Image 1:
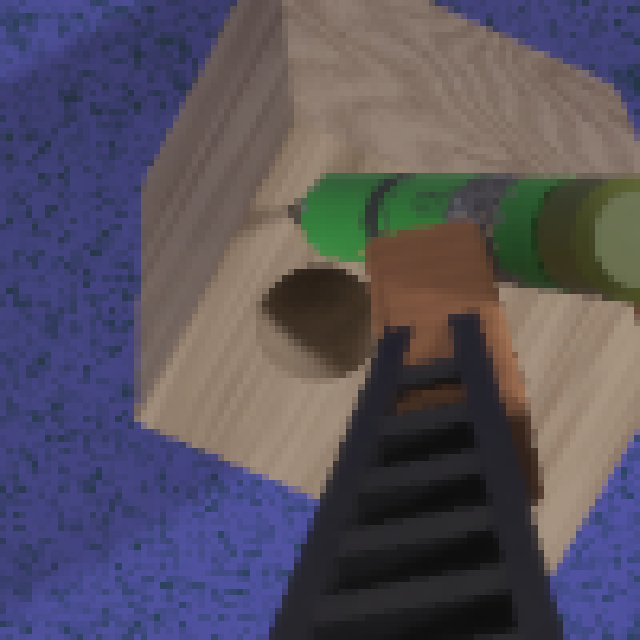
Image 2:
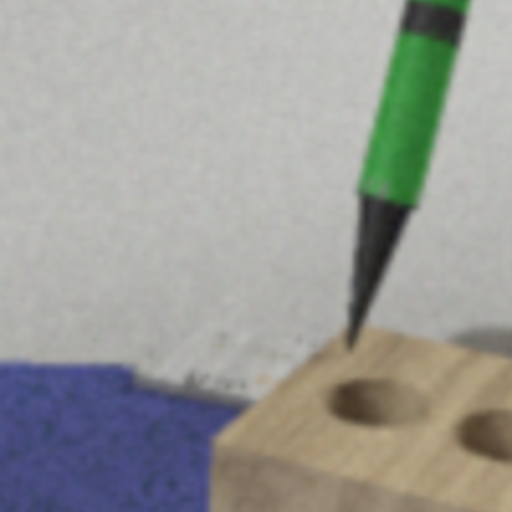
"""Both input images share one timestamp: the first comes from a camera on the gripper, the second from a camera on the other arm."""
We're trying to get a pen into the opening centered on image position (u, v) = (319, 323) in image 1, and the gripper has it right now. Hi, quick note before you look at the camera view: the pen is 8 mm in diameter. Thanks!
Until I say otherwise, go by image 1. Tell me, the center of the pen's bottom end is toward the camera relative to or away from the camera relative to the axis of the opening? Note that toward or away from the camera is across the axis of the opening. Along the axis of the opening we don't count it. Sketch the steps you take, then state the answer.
Image 1: leading end at (288,212), opening at (319,323)
Image 2: leading end at (348,352), opening at (377,402)
Let g be the gap along the axis, d the offset away from image 1's camera, and s the offset to the right in image 1
s ≈ -1.9 mm
In image 1 it looks -11.1 mm out along the axis: 0.5 g + 0.86 d + 0.01 s = -11.1
In image 2 it looks 5.9 mm out along the axis: 0.9 g - 0.44 d + 0.07 s = 5.9
Solving: g = 0.3 mm, d = -13.1 mm
Final answer: toward
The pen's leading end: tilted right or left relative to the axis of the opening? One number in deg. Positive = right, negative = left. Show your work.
Leading end at (288,212)
50 mm back along its center line: (449,224)
If it were straight, that would be at (318,510)
The difference has a component of 161.9 px right
At about 12.53 px/mm, that's 161.9 / 12.53 = 12.9 mm
Its tail end leans asin(12.9 / 50) = 15° that way, so its leading end points left
Final answer: -15
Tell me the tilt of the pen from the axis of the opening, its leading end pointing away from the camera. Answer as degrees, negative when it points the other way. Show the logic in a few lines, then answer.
Leading end at (288,212)
50 mm back along its center line: (449,224)
If it were straight, that would be at (318,510)
The difference has a component of 227.5 px toward the camera
At about 11.2 px/mm, that's 227.5 / 11.2 = 20.3 mm
Its tail end leans asin(20.3 / 50) = 24° that way, so its leading end points away from the camera
Final answer: +24
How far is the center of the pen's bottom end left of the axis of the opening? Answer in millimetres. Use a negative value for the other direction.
+1.9
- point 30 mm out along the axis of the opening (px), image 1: (340,498)
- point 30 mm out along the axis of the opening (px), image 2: (391,163)
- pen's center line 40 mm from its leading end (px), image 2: (429,37)
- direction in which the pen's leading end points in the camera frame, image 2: [-0.25, 0.96, -0.09]
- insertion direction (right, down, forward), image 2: [-0.04, 0.93, 0.36]
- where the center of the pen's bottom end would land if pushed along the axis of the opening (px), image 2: (348,354)
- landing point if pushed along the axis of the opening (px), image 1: (288,210)
